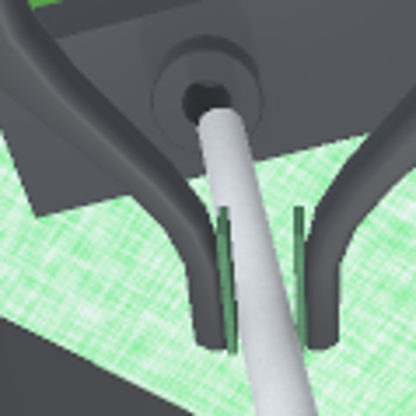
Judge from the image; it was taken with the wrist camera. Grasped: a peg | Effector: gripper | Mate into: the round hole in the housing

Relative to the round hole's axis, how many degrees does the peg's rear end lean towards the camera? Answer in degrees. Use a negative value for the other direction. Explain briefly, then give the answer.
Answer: If it were straight, the peg would be seen about 21° from end-on
It's seen about 32° from end-on
Its rear end leans 32 - 21 = 11° farther from the camera, so its tip points closer to the camera
So: -11
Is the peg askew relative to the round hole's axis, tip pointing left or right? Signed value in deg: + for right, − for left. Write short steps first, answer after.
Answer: Tip at [220, 127]
50 mm back along its center line: [262, 310]
If it were straight, that would be at [217, 256]
The difference has a component of 48.7 px right
At about 7.17 px/mm, that's 48.7 / 7.17 = 6.8 mm
Its rear end leans asin(6.8 / 50) = 8° that way, so its tip points left
So: -8
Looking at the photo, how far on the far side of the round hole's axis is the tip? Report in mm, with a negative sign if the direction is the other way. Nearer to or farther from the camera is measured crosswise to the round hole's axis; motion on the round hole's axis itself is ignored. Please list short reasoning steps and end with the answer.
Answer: Tip at [220, 127], round hole at [207, 103]
Gap along the axis ≈ 3.6 mm
Pushed straight in, it lands at [220, 120]
Its miss has a component of 15.8 px farther from the camera
Scale that way ≈ 5.44 px/mm
Offset = 15.8 / 5.44 = 2.9 mm
So: +2.9
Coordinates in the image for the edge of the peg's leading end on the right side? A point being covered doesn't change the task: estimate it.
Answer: [243, 127]
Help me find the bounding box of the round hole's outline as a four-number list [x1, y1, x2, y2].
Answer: [182, 79, 232, 127]
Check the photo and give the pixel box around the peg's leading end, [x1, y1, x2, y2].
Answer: [198, 107, 243, 147]
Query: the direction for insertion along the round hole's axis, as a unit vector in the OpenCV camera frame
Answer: [-0.07, -0.46, 0.88]
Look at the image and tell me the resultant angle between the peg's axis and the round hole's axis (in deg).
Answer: 13 deg
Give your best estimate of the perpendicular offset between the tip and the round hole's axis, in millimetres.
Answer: 3.8 mm
